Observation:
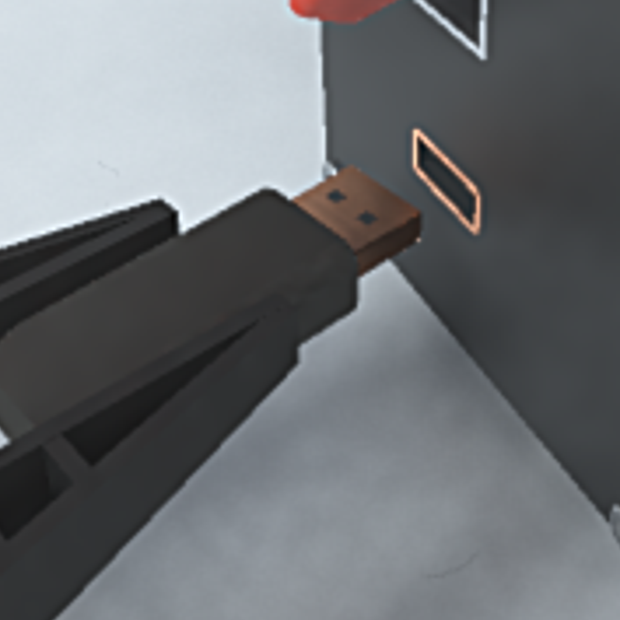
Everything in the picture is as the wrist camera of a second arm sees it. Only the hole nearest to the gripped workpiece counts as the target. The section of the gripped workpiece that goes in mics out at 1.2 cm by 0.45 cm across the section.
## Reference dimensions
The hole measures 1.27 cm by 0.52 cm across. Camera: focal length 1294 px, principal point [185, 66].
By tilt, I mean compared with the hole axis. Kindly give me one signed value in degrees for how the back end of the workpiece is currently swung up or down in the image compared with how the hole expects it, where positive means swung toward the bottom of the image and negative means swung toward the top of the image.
+8.6°

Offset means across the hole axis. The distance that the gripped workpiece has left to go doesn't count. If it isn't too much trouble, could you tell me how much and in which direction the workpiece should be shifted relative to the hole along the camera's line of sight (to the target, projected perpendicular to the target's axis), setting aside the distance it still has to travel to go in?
5.7 mm toward the camera

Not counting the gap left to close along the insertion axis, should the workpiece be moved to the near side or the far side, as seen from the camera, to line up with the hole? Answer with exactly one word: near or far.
near

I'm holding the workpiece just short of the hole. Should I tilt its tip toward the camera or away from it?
Toward the camera.

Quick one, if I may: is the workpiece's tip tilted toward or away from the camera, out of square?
Away
